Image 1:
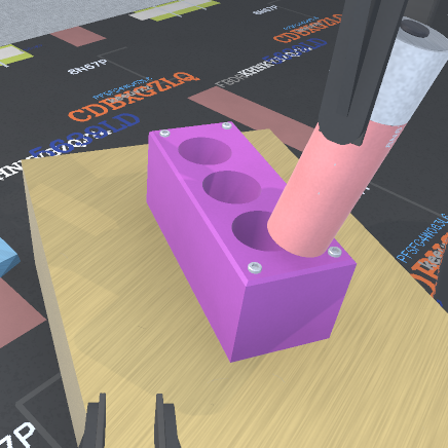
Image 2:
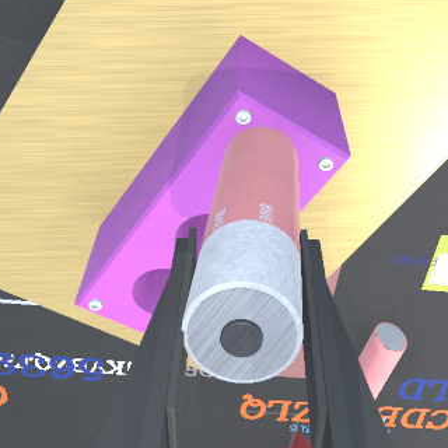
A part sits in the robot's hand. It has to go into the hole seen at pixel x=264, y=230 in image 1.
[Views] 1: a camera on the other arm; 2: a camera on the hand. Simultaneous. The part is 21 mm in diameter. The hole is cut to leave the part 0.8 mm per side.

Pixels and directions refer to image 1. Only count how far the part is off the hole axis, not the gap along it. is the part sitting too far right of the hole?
yes
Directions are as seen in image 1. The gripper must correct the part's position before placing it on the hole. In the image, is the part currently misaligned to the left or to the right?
To the right
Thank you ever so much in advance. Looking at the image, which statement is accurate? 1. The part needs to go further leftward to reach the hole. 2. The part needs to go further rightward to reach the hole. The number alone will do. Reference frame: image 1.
1
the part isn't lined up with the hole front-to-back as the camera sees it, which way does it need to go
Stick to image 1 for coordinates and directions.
back, away from the camera
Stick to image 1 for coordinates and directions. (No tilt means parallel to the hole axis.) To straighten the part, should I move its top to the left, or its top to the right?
Top to the left
